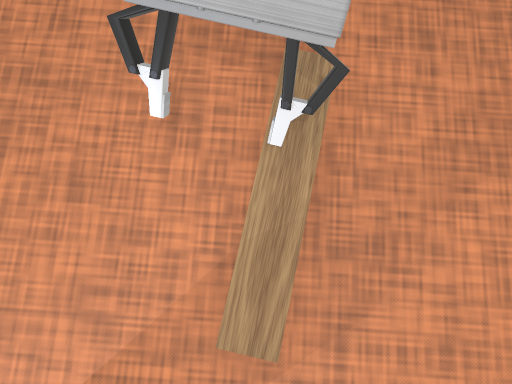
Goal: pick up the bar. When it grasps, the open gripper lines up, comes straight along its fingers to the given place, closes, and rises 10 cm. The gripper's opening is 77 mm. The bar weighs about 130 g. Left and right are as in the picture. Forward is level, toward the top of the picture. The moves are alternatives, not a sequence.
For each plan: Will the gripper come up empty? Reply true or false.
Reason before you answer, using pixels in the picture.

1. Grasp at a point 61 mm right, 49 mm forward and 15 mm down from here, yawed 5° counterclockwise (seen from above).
Open fingertips: (249, 71) and (344, 85)
Their height above the table: 18 mm
Way in: clear.
The fingers overlap it by 14 mm from their tips.
Width at the pads: 43 mm
Once gripped, the pads press on it head-on.
Weight: about 130 g
Center of mass: (280, 193)
The pads can hold that.
Answer: false

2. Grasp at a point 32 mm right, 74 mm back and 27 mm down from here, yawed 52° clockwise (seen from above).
Open fingertips: (240, 188) and (281, 280)
Their height above the table: 6 mm
Way in: a finger hits the bar at (271, 166).
Answer: true

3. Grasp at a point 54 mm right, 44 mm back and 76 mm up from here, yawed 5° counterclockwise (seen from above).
Open fingertips: (230, 142) and (391, 167)
Their height above the table: 109 mm
Way in: clear.
Between the pads: nothing. They close 107 mm to the side of it.
Answer: true

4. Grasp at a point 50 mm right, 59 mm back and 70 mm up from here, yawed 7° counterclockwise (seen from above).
Open fingertips: (222, 178) and (380, 198)
Their height above the table: 103 mm
Way in: clear.
Between the pads: nothing. They close 100 mm to the side of it.
Answer: true
